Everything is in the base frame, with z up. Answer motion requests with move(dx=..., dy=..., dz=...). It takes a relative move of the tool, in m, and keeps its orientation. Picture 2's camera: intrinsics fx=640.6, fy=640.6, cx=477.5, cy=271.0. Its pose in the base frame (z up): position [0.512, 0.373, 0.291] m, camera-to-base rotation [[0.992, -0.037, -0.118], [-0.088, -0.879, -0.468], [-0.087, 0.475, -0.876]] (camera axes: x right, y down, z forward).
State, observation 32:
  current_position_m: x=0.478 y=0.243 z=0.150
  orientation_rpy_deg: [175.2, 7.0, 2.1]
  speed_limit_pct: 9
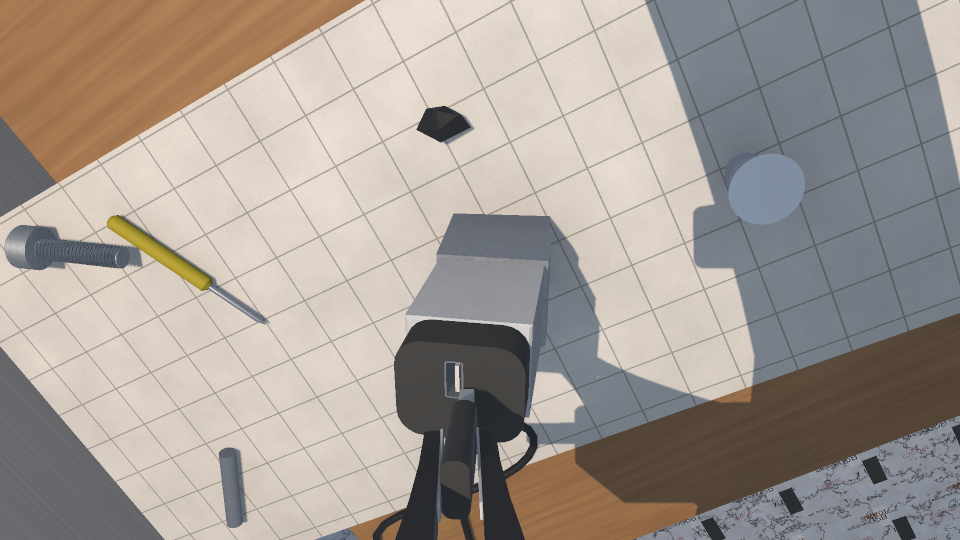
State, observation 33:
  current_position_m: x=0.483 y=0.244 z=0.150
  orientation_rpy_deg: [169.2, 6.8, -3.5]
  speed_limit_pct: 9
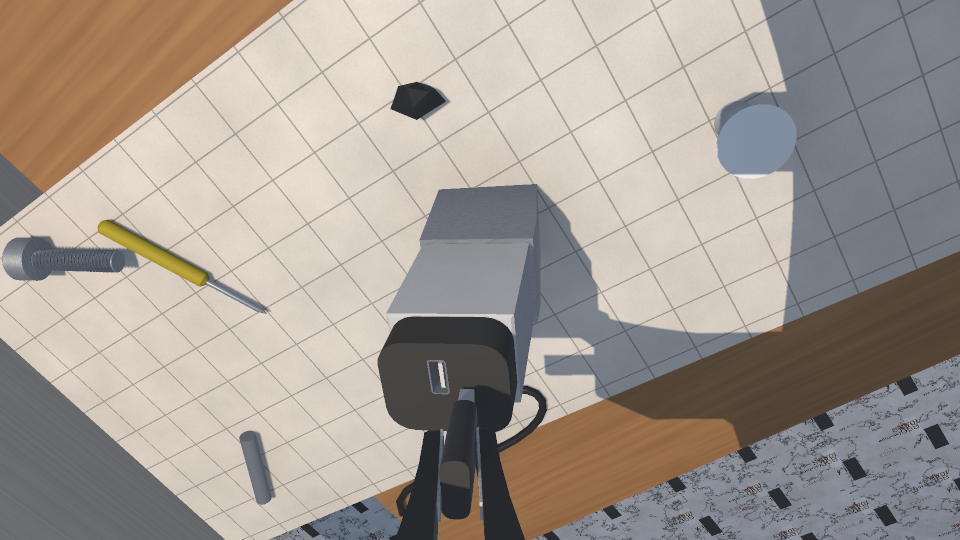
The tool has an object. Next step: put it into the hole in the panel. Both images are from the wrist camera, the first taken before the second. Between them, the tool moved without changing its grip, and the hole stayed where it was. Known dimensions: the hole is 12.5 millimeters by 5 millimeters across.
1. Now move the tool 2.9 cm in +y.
move(dx=0.000, dy=0.029, dz=0.000)

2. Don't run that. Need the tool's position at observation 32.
x=0.478 y=0.243 z=0.150

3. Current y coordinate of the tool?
0.244
